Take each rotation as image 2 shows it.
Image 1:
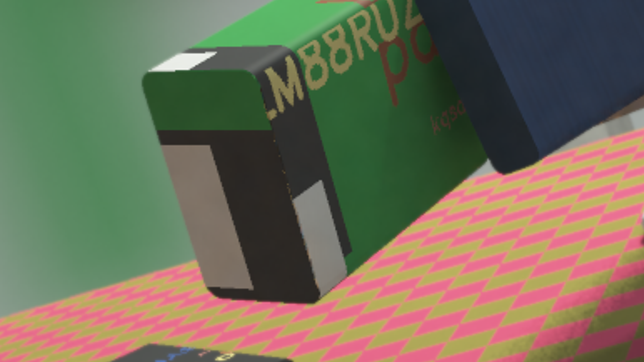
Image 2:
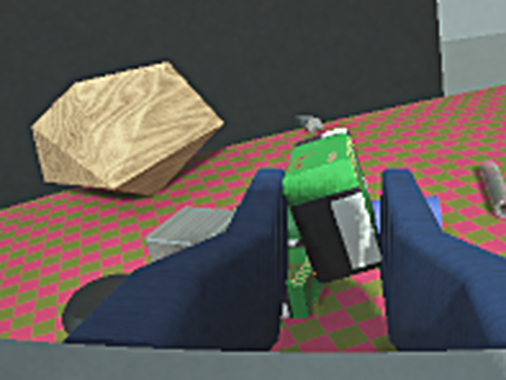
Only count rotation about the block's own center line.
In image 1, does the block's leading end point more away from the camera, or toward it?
toward
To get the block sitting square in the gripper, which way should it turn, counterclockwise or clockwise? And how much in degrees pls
18° clockwise
